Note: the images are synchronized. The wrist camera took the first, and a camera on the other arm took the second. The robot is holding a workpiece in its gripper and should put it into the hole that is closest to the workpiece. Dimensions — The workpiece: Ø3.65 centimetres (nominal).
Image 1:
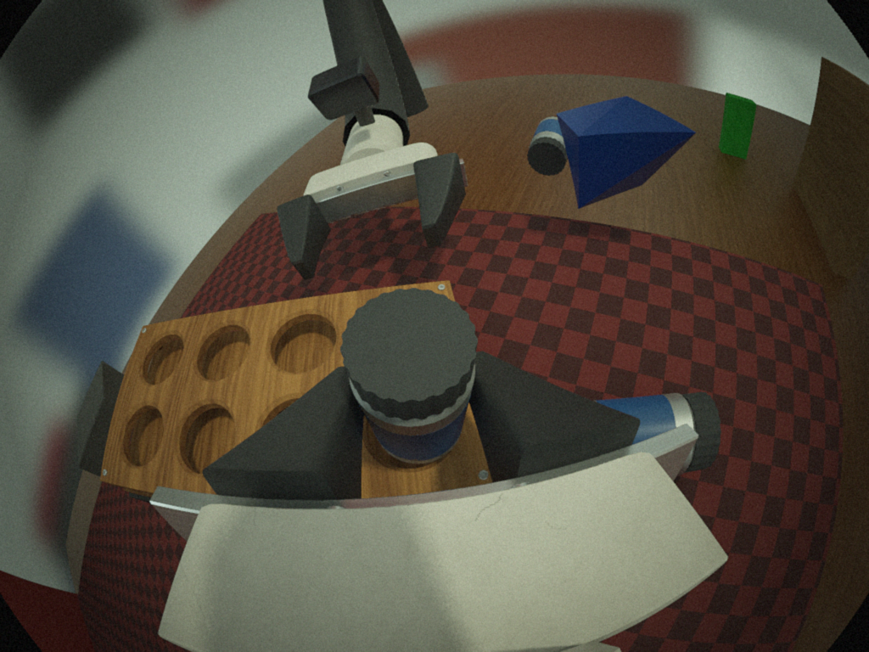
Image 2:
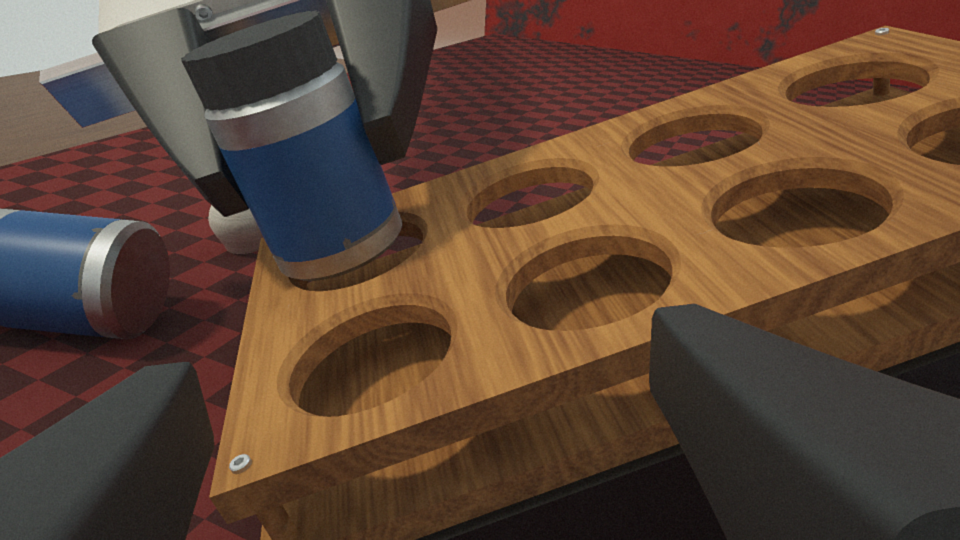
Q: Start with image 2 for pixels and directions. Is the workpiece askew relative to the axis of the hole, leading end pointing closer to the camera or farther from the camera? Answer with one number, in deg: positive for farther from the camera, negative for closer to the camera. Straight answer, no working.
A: 0
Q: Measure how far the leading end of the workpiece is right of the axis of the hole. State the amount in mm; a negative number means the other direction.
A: -4
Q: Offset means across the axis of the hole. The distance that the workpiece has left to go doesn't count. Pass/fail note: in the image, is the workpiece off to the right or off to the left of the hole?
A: Off to the left
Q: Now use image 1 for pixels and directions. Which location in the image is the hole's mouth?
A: x=409, y=424
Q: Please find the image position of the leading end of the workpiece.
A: x=418, y=422
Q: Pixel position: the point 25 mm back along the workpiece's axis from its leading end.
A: x=415, y=398
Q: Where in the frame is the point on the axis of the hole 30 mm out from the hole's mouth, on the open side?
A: x=403, y=394
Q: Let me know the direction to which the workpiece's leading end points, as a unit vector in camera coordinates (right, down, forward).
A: [0.00, 0.61, 0.80]
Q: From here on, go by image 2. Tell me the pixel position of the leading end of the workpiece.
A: x=343, y=248
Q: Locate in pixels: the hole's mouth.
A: x=357, y=248
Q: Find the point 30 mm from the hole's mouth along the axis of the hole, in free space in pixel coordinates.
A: x=317, y=153
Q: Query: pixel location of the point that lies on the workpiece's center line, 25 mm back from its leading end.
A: x=309, y=169
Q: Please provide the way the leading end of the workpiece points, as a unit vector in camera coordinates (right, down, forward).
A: [0.27, 0.83, 0.48]
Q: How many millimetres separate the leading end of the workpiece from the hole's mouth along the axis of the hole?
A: 2 mm
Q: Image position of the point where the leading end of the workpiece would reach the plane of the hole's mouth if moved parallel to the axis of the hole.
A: x=345, y=252
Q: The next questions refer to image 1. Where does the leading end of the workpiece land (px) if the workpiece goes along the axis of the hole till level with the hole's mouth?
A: x=418, y=423
